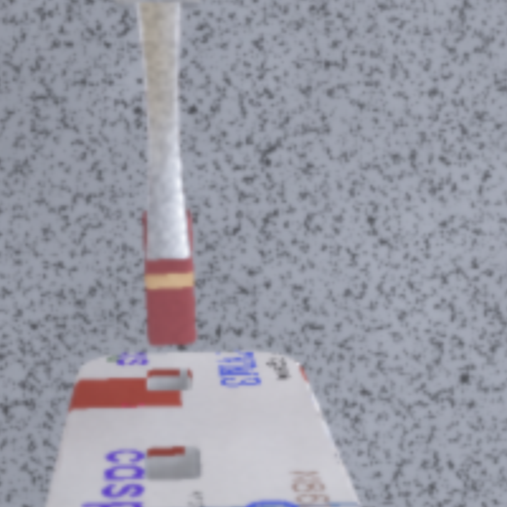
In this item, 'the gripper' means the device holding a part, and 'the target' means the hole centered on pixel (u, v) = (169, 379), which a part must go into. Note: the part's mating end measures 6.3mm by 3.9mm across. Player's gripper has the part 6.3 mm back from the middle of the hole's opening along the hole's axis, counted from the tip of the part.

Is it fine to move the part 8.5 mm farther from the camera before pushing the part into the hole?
No. Swing the part's tail end 2 degrees right and 2 degrees closer to the camera, pivoting on its tip. Then make that move, and push it straight in.

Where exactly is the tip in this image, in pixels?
(171, 336)

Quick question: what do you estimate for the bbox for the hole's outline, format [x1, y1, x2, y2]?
[146, 368, 193, 391]

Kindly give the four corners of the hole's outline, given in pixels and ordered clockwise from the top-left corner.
(147, 369), (191, 368), (193, 389), (146, 391)

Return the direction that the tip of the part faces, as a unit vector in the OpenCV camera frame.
[0.02, 0.99, 0.12]

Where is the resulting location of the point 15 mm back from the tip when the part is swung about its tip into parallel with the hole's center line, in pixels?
(172, 156)

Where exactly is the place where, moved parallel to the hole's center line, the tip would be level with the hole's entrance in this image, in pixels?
(171, 409)
